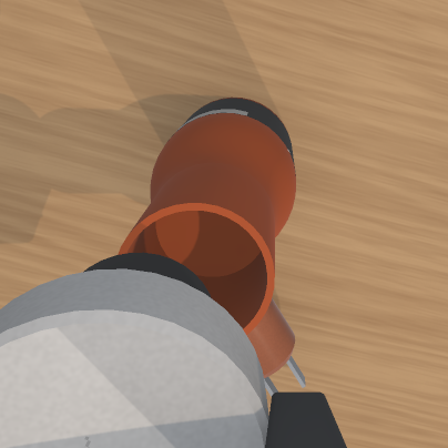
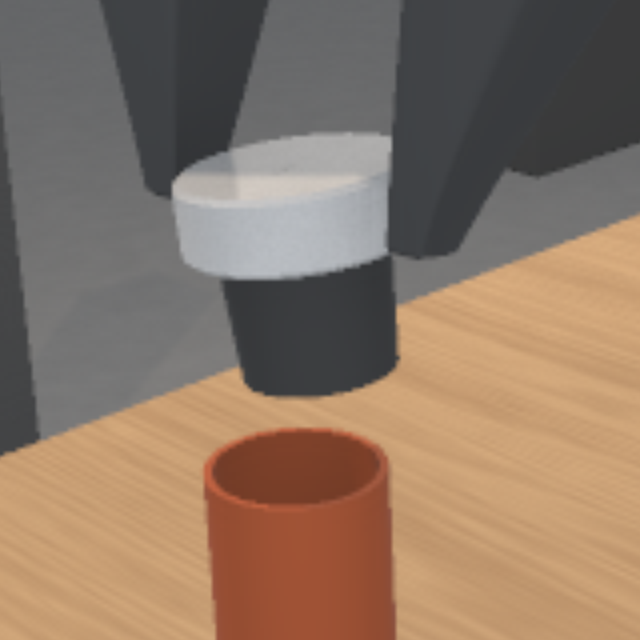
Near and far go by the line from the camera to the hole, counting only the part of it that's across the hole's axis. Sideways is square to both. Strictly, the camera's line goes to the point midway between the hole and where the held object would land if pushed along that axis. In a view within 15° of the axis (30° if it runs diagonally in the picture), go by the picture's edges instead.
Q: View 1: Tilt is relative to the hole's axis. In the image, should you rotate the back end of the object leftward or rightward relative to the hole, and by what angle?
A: Leftward, 5°
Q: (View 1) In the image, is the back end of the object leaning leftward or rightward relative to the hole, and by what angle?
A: Rightward, 5°
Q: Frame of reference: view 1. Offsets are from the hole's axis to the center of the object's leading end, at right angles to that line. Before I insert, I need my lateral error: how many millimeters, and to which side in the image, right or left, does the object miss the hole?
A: 6.8 mm, left
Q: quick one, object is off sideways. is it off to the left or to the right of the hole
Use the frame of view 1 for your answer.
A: to the left
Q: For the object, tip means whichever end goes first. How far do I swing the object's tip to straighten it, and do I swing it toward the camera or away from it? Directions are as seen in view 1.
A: 2°, toward the camera
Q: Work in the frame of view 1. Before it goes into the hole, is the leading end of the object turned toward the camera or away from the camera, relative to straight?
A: away
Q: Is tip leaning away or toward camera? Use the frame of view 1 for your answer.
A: away
